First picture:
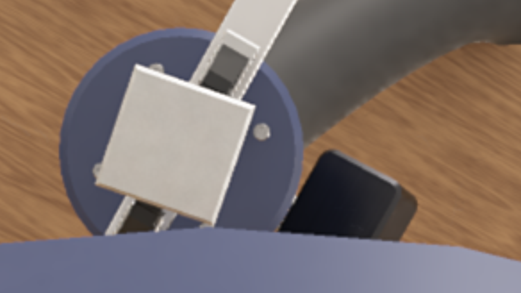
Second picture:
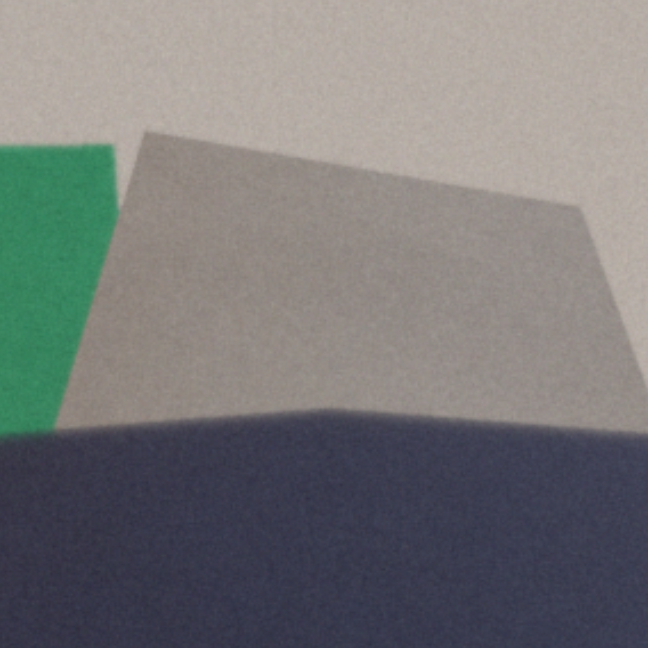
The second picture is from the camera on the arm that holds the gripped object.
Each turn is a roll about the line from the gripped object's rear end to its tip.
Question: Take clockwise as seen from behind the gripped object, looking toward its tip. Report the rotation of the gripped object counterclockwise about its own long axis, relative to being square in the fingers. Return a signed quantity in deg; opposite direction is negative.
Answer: -10
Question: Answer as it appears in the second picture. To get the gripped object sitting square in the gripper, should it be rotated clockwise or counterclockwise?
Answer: Counterclockwise
